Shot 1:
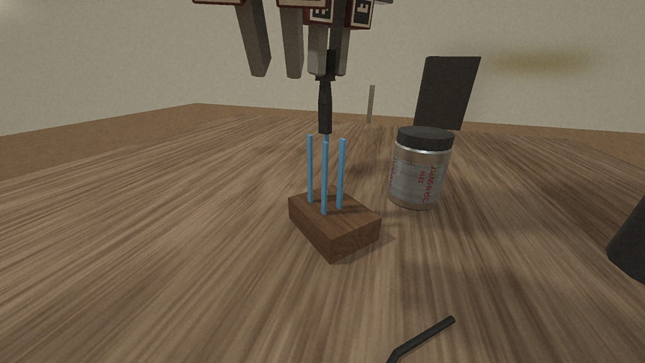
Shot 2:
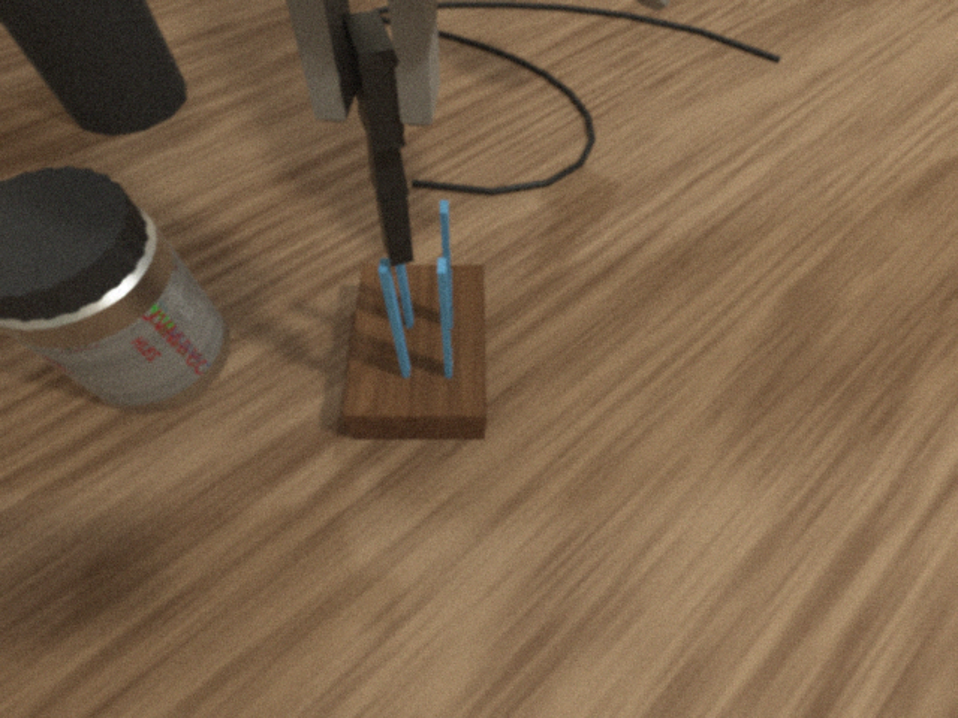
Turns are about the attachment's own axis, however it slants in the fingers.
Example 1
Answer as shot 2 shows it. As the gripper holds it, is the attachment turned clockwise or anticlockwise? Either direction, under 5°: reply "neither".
Anticlockwise
